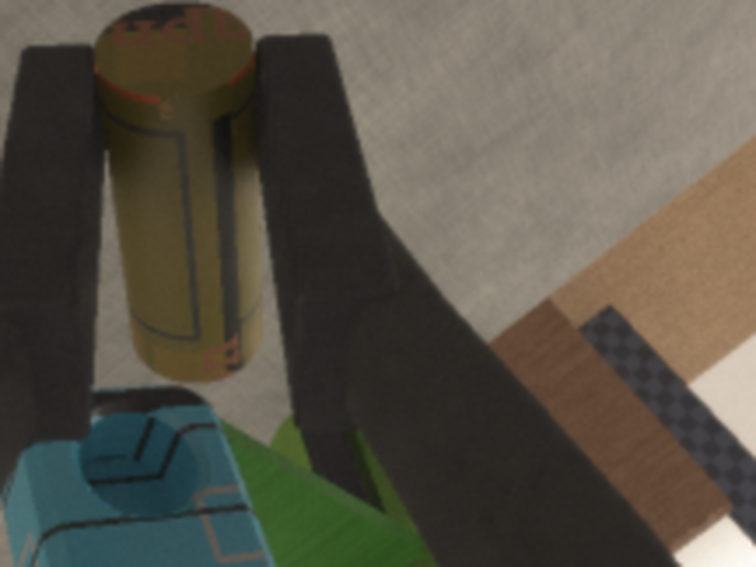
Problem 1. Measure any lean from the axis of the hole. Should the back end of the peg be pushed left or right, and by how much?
Right, 18°

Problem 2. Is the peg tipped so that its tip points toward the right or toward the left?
Its tip points toward the right.

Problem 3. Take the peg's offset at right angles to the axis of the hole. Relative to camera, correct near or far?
Near

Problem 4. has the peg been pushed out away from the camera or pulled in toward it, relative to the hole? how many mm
pushed out away from the camera, 3.0 mm

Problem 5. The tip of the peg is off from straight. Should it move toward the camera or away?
toward
